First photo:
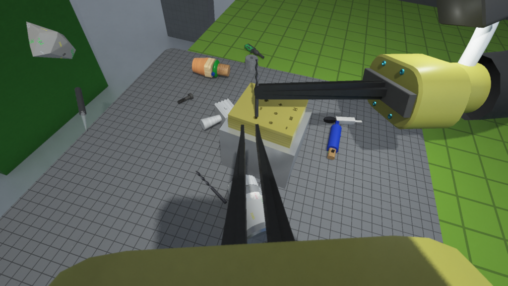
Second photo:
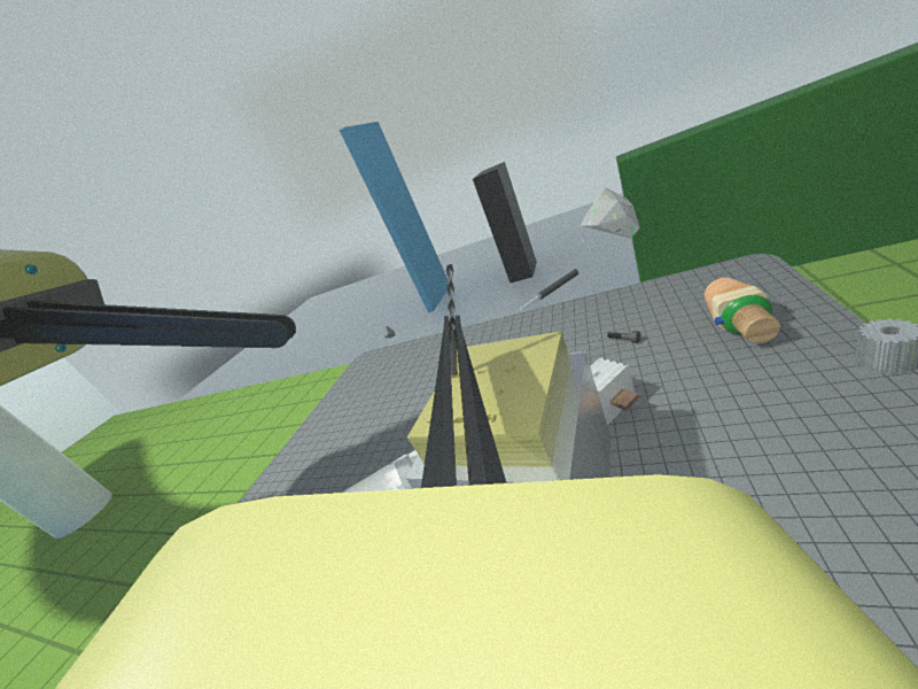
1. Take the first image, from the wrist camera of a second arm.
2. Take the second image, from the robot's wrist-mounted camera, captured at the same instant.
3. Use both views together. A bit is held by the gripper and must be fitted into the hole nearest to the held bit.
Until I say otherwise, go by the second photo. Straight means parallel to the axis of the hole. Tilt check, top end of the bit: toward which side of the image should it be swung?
Left
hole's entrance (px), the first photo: (255, 117)
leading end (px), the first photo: (256, 116)
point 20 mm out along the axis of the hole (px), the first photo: (256, 102)
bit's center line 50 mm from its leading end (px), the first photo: (256, 66)
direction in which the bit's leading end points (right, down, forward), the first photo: [0.00, 0.87, 0.49]
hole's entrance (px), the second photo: (455, 375)
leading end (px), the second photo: (454, 374)
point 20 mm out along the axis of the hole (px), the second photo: (439, 343)
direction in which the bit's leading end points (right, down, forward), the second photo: [0.03, 0.91, 0.41]
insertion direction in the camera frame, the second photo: [0.38, 0.82, 0.43]
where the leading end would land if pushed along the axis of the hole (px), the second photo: (455, 376)
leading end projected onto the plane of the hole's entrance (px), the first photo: (256, 117)
